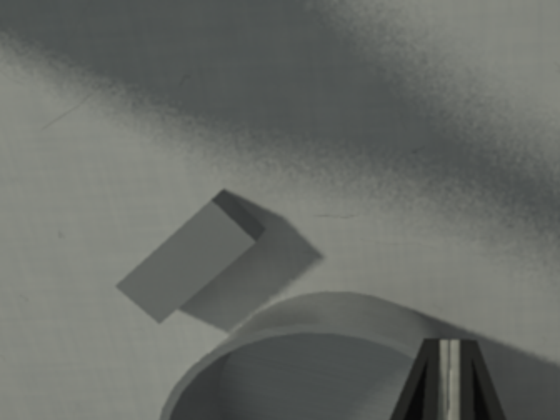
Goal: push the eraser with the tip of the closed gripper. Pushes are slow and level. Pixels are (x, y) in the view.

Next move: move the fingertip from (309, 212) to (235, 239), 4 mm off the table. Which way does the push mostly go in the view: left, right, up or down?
left

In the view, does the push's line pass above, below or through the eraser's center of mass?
Through it

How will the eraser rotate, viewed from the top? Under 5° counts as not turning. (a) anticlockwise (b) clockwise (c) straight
c
